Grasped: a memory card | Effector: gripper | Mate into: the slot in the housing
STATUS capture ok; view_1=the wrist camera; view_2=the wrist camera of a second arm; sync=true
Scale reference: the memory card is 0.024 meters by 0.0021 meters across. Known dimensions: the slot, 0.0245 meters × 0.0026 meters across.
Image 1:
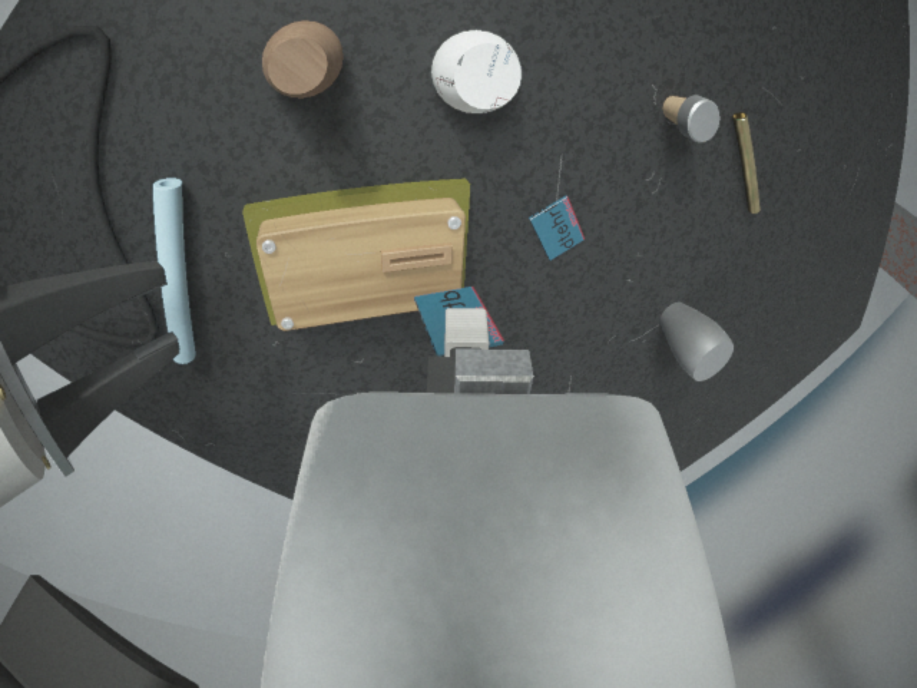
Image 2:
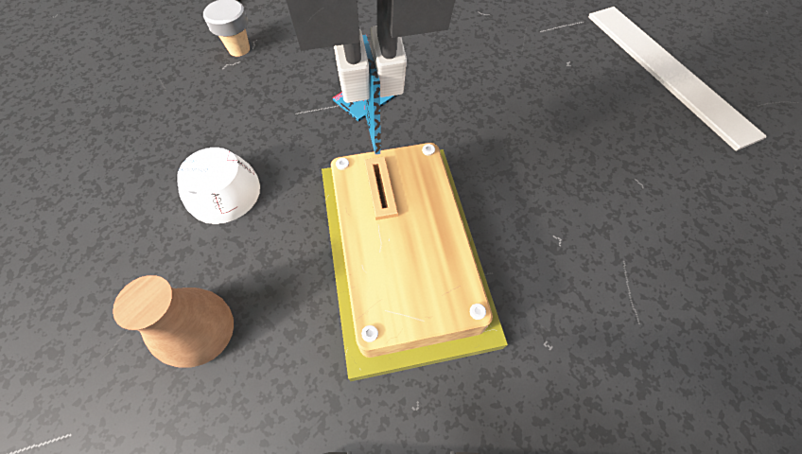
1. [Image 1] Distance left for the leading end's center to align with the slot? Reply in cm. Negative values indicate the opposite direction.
0.5

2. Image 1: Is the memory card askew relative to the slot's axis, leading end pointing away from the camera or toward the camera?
toward

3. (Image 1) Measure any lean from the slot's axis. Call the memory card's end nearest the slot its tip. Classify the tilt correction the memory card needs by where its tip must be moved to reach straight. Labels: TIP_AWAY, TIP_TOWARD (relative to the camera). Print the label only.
TIP_AWAY
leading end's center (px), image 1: [443, 293]
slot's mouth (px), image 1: [417, 259]
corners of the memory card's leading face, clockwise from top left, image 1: [414, 296], [472, 286], [472, 290], [414, 300]
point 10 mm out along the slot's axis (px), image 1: [422, 270]
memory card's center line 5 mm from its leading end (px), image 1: [447, 300]
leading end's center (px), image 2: [372, 131]
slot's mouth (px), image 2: [380, 184]
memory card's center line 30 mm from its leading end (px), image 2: [369, 62]
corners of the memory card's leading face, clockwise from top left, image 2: [364, 111], [369, 110], [380, 154], [375, 155]
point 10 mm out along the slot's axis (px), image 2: [379, 171]
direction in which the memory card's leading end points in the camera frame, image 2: [-0.04, 0.53, 0.85]
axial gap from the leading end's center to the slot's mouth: 2.9 cm
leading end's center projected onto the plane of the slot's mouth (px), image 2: [376, 177]
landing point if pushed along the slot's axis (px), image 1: [427, 256]
